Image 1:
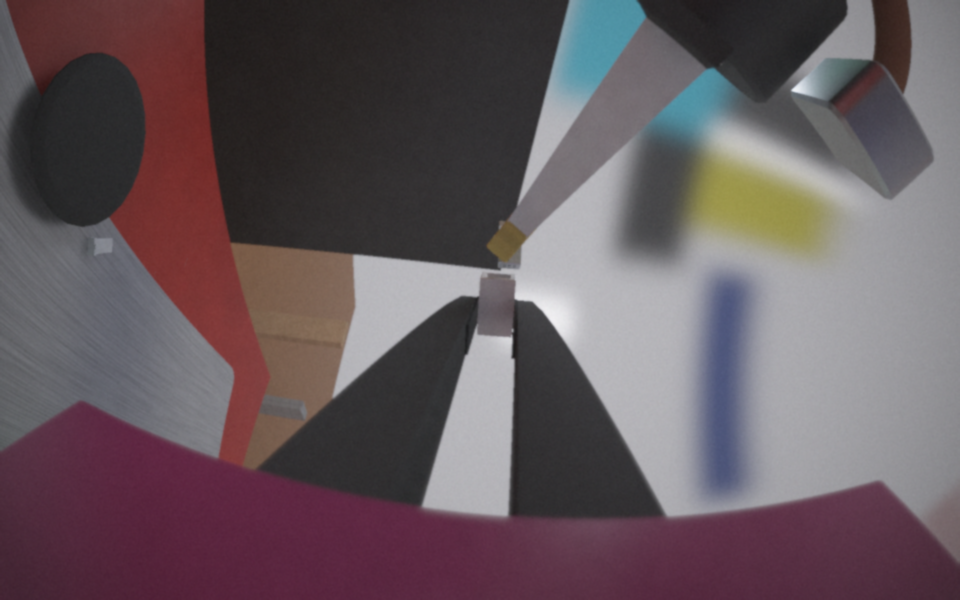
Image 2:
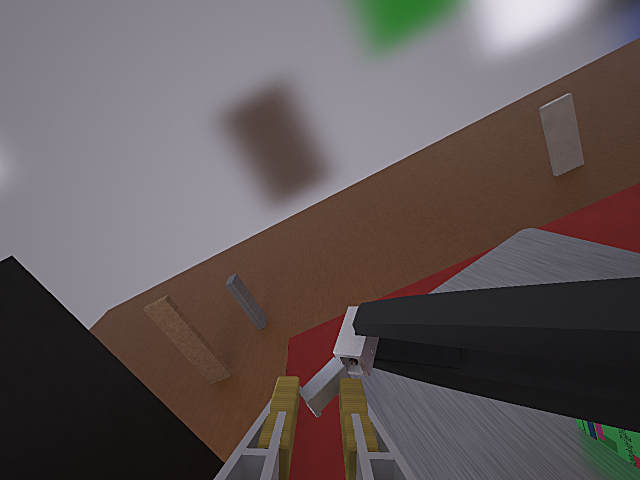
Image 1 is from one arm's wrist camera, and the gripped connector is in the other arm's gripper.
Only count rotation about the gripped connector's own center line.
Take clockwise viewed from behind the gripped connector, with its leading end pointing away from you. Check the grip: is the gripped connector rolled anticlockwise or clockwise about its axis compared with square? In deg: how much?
Anticlockwise, 31.9°
